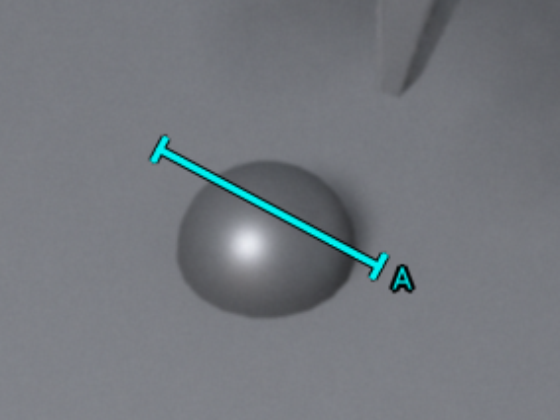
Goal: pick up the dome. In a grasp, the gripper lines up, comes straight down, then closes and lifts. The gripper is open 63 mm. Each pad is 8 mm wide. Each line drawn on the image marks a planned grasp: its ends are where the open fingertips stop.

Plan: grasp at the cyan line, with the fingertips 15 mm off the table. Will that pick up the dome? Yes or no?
No
